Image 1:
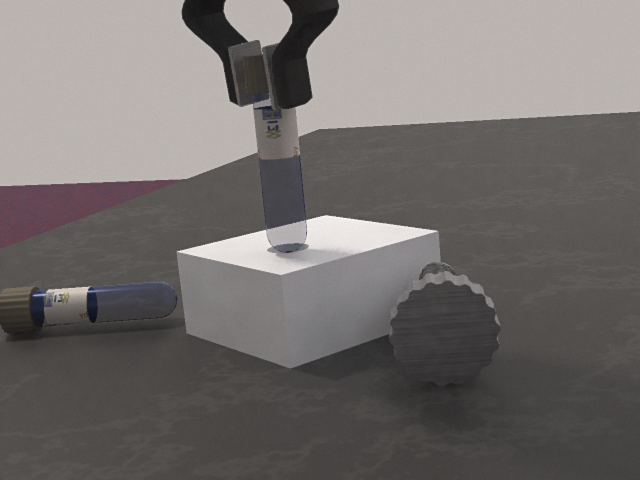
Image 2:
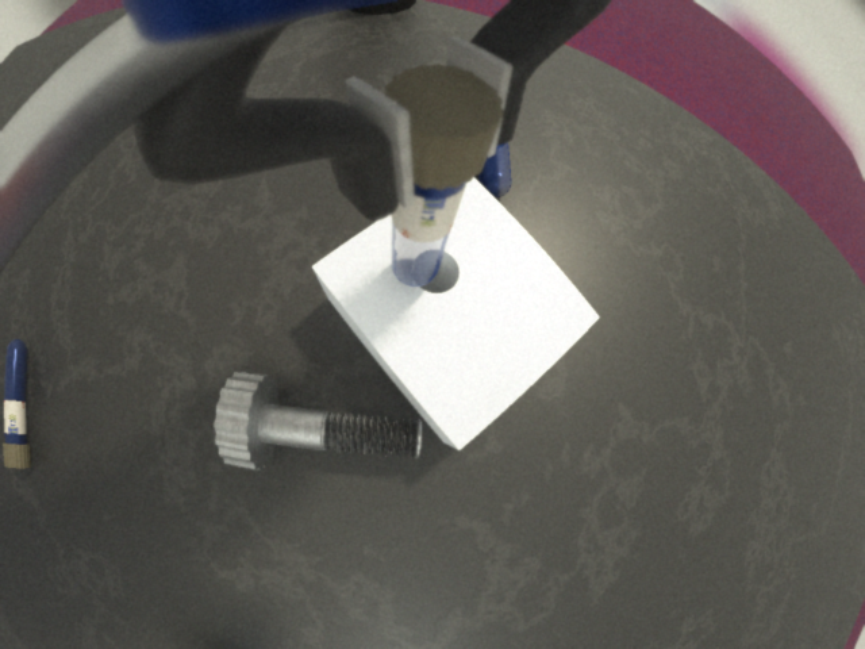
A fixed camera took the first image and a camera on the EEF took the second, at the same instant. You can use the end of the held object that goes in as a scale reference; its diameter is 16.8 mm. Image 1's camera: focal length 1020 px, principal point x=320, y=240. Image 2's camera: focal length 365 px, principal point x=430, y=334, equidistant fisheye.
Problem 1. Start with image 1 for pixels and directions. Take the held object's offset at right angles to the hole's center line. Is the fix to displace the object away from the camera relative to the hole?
Yes
